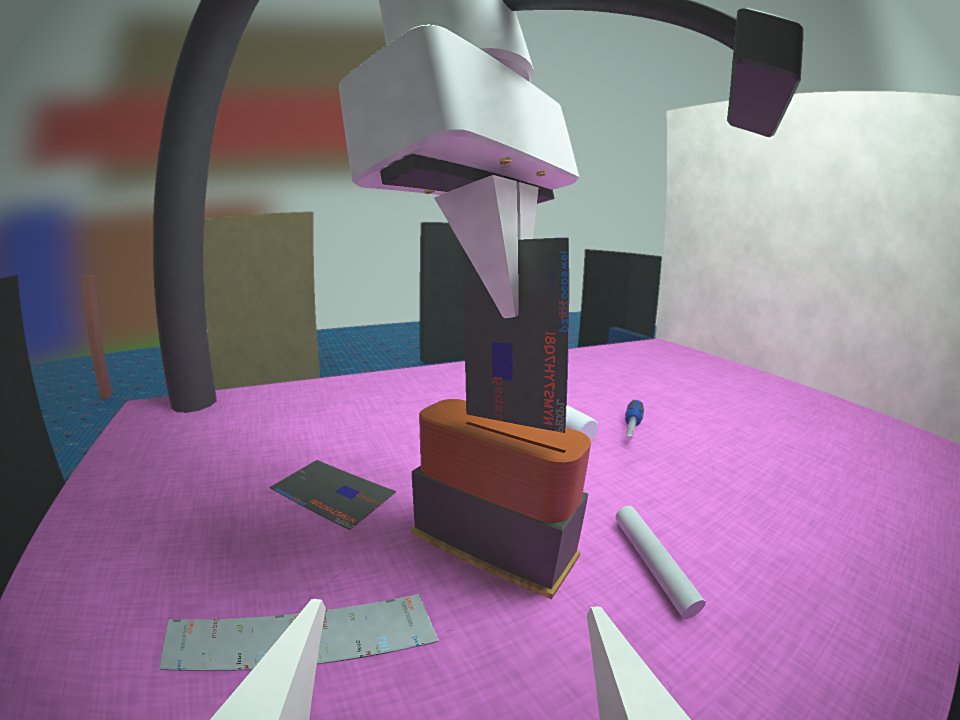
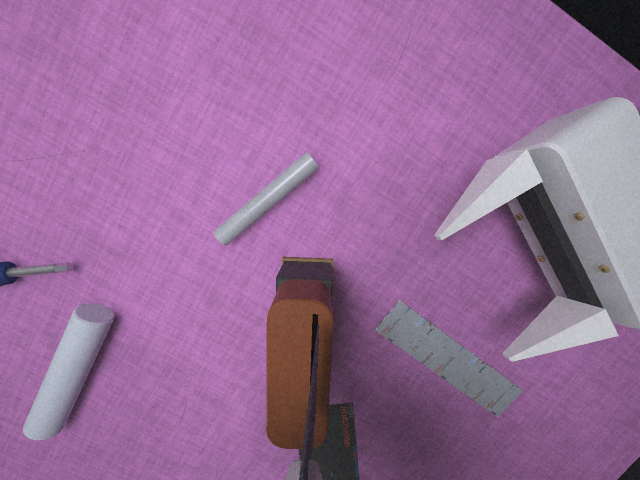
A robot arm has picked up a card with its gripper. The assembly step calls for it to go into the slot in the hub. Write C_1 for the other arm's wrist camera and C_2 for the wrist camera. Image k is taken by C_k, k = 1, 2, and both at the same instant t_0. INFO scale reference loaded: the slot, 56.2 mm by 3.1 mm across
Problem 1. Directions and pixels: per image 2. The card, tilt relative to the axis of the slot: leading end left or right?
Right
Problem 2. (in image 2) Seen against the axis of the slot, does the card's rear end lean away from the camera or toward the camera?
Away
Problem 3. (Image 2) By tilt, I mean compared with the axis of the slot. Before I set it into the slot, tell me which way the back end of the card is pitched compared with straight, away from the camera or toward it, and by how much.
Away from the camera by 5°
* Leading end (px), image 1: [512, 423]
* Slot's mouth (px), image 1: [512, 436]
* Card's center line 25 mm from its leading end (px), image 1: [513, 372]
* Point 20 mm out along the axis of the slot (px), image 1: [515, 399]
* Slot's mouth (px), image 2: [313, 361]
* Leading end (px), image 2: [316, 369]
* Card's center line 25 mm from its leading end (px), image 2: [313, 407]
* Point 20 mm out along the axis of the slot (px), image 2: [312, 384]
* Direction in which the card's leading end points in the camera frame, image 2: [0.04, -0.28, 0.96]
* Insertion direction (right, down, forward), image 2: [-0.01, -0.20, 0.98]
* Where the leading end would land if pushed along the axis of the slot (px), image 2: [317, 360]
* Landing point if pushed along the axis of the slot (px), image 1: [511, 438]
